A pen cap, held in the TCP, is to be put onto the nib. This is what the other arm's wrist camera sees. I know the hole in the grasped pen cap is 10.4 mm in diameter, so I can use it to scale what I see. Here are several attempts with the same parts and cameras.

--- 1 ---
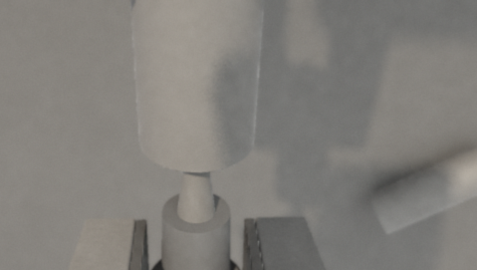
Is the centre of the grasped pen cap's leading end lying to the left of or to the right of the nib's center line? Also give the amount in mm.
0.0 mm
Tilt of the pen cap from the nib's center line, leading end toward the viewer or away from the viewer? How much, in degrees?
0°
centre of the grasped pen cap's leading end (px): [196, 141]
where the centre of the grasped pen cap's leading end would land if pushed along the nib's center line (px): [196, 160]
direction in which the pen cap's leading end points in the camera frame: [0.01, 0.76, 0.65]

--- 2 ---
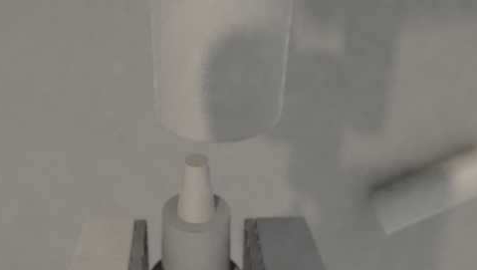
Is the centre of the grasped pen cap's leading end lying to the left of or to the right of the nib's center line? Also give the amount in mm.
right, 2.4 mm
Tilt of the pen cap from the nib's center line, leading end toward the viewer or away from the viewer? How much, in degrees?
0°
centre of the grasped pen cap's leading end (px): [218, 111]
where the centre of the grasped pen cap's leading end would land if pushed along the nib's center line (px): [216, 176]
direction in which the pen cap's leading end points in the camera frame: [0.01, 0.76, 0.65]

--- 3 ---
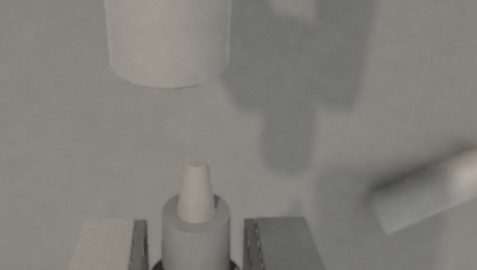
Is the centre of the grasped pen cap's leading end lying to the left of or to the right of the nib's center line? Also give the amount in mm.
left, 3.0 mm
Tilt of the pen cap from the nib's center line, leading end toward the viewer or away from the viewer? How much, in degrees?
away, 2°
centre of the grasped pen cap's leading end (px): [169, 60]
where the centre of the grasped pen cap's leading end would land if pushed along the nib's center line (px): [171, 142]
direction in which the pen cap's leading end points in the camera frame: [0.01, 0.74, 0.68]

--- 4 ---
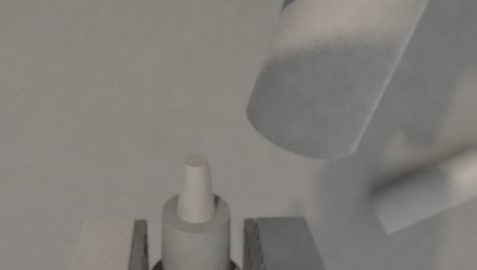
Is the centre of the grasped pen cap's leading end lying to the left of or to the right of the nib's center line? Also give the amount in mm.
right, 12.0 mm
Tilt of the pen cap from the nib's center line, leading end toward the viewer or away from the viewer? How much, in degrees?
toward, 3°
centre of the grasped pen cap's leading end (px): [300, 128]
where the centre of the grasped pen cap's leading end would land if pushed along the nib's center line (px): [296, 158]
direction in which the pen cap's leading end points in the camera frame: [-0.25, 0.75, 0.61]

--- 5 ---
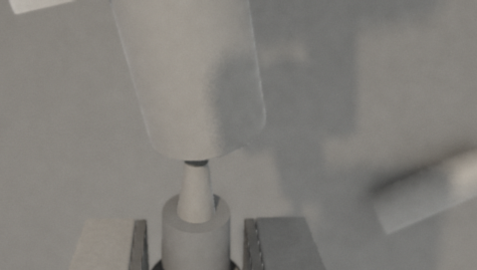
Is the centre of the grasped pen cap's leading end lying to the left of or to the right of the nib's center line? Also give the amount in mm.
right, 1.3 mm
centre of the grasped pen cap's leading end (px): [207, 128]
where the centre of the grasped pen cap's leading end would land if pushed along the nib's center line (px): [207, 163]
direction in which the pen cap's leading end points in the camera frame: [0.21, 0.74, 0.63]
